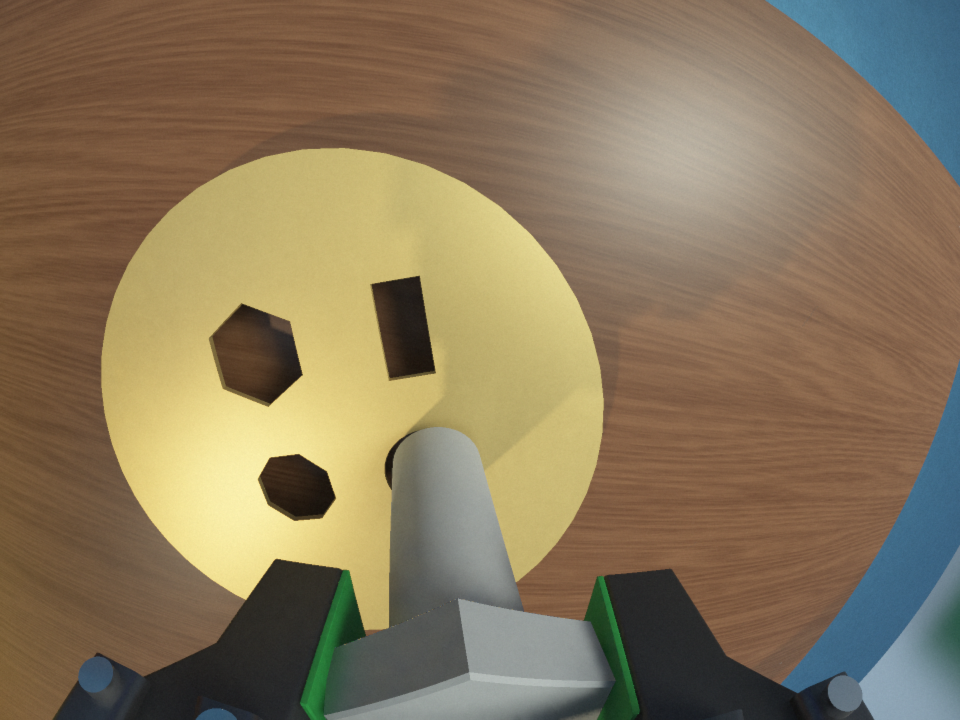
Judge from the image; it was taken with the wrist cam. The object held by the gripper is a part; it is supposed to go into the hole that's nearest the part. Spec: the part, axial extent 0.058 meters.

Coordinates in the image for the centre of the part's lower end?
[437, 465]

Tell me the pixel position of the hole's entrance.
[431, 471]

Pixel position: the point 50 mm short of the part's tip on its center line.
[466, 683]

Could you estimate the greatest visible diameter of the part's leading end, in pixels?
87 px

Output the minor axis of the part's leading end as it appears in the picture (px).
72 px

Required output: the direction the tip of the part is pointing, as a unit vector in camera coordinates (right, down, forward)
[-0.15, -0.34, 0.93]

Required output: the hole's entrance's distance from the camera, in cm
9.4 cm

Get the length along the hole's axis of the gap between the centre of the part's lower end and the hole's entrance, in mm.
1.6 mm

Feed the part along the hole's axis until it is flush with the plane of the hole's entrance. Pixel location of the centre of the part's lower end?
[436, 461]

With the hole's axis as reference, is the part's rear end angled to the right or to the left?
right

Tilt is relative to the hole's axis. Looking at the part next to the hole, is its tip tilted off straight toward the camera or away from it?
Its tip is tilted off toward the camera.

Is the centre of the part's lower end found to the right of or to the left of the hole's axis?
right

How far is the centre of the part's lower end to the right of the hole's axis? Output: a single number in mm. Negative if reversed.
1.2

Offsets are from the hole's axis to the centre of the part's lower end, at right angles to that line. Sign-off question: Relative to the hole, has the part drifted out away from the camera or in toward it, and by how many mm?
In toward the camera, 2.4 mm

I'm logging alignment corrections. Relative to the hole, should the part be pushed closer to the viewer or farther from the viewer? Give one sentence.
It should be pushed farther from the viewer.
